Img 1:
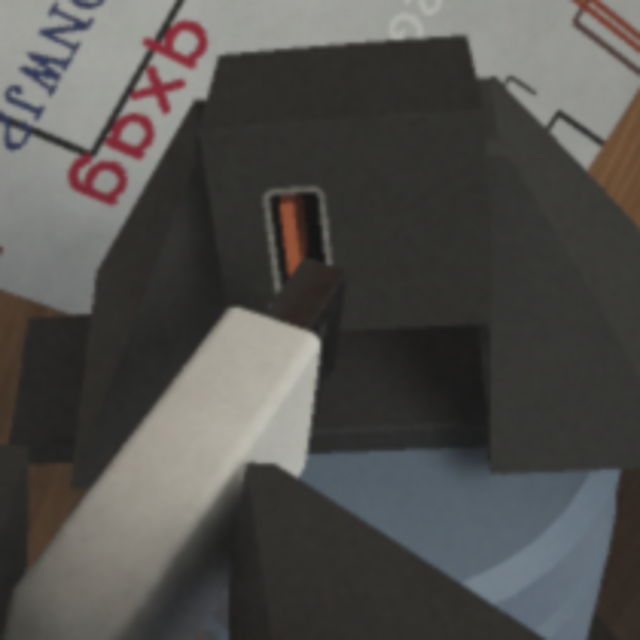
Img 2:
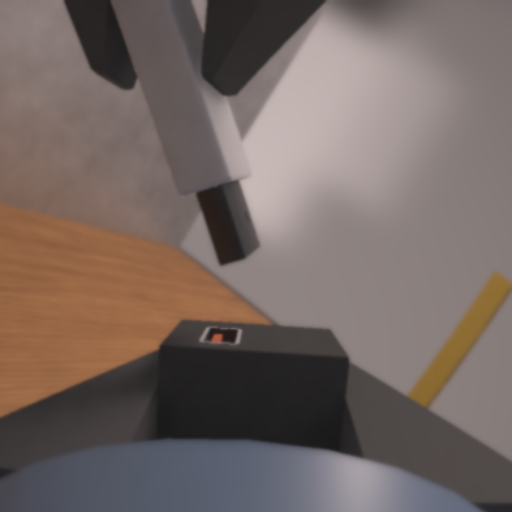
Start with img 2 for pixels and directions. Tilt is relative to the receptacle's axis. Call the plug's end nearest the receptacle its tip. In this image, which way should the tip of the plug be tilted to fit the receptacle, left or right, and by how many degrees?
Left, 21 degrees
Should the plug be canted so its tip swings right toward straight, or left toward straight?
Left
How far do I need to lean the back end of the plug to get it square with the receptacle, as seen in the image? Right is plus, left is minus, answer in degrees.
21°
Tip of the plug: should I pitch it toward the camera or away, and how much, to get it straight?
Toward, 3°
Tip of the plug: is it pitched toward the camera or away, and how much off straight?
Away, 3°
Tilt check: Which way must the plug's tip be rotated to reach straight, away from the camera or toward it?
The tip must be rotated 3° toward the camera.
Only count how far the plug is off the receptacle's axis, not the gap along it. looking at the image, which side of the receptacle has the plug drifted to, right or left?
right
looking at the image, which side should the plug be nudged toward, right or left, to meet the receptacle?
left
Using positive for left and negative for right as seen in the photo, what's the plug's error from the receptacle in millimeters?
-2.5 mm
